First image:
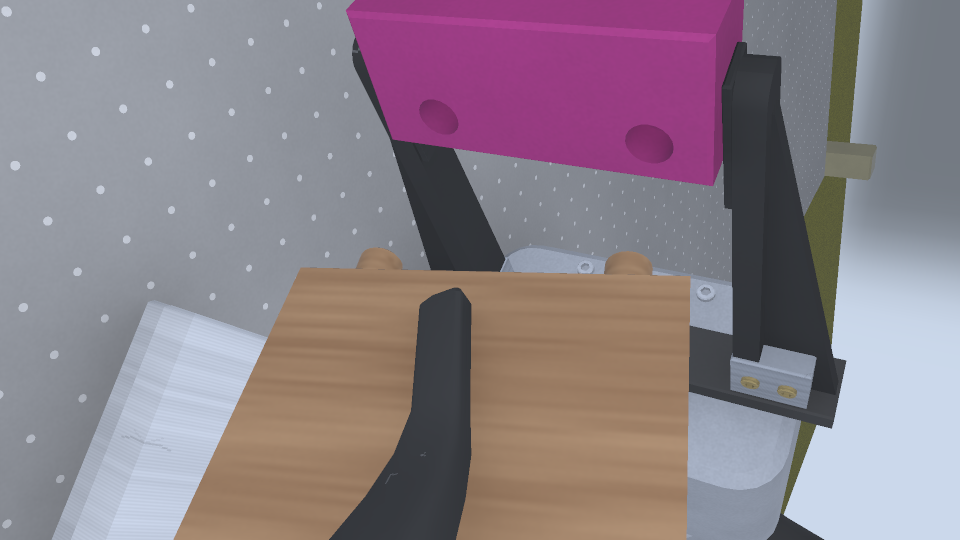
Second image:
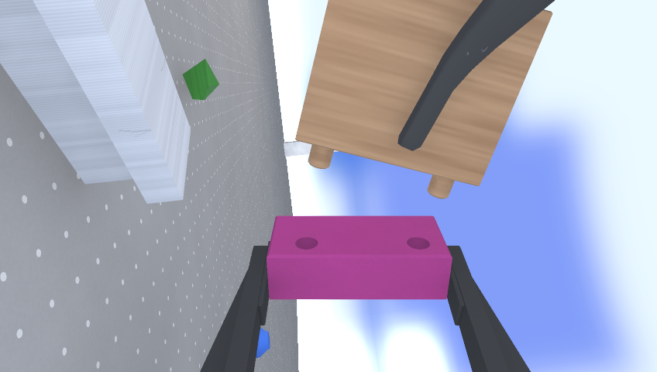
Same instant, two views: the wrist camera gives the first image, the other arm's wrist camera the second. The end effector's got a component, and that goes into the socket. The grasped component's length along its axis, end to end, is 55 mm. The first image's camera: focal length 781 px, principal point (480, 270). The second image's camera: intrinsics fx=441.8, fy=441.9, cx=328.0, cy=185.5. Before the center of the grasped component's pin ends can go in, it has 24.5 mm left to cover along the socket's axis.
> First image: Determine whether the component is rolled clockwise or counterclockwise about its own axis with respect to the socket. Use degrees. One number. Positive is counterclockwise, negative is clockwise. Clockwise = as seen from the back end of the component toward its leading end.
-1
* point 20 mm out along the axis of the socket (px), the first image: (485, 216)
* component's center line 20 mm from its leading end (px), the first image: (474, 375)
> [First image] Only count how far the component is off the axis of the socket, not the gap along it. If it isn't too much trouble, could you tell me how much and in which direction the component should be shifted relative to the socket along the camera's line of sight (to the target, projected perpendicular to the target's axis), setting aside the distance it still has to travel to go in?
2 mm toward the camera
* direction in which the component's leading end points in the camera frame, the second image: [-0.25, 0.89, 0.38]
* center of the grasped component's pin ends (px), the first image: (500, 262)
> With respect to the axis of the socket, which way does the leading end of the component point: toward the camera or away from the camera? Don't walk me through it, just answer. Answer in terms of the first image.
away
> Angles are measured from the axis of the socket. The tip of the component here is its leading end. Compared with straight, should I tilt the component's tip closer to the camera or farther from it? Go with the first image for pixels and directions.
Closer to the camera.
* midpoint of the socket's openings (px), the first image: (537, 130)
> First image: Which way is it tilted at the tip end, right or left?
left
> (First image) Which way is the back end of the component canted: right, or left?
It's canted right.
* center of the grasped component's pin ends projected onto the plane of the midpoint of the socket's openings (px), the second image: (374, 250)
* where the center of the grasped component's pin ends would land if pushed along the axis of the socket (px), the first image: (561, 152)
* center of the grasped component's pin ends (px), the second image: (378, 180)
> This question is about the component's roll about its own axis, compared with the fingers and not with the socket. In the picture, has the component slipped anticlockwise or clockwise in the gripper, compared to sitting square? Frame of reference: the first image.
clockwise
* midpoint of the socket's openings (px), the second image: (362, 243)
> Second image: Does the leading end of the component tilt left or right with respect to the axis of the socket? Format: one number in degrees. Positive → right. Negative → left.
-14
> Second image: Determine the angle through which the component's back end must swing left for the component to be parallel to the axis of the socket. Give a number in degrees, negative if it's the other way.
14
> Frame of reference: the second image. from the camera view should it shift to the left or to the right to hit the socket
to the left
